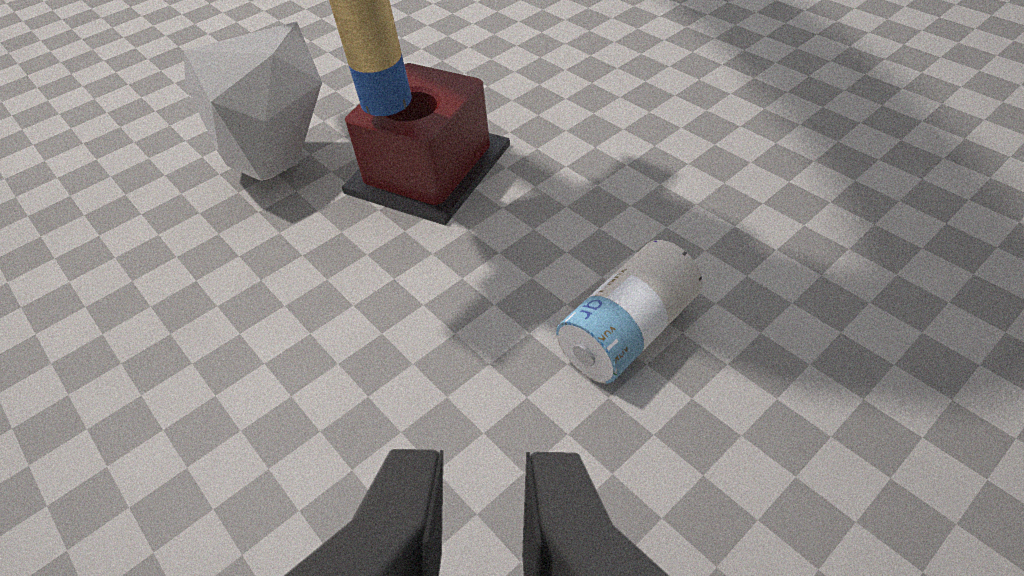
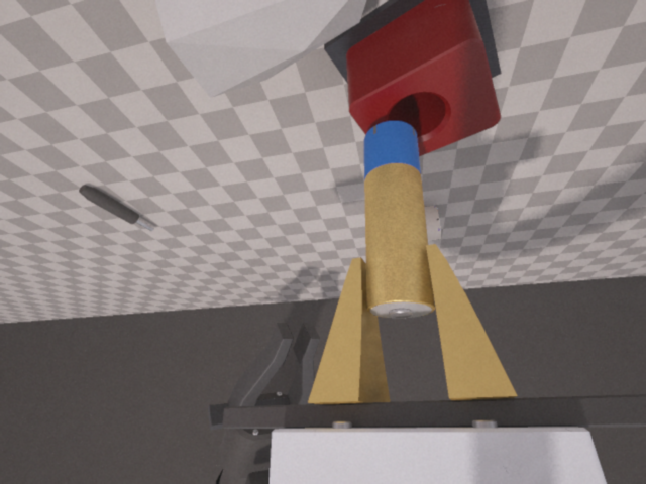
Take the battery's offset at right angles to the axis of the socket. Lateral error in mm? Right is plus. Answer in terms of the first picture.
-9.3 mm
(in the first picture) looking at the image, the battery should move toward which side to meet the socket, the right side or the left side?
the right side
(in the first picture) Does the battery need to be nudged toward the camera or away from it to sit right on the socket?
Away from it
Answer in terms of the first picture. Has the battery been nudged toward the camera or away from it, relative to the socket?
Toward it
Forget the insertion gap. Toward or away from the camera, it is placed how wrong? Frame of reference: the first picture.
Too much toward the camera
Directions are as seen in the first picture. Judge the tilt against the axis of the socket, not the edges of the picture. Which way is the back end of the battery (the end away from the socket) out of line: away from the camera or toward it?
Toward it
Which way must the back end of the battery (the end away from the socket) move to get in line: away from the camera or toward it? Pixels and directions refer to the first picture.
Away from the camera
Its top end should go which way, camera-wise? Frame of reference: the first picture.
Away from the camera.
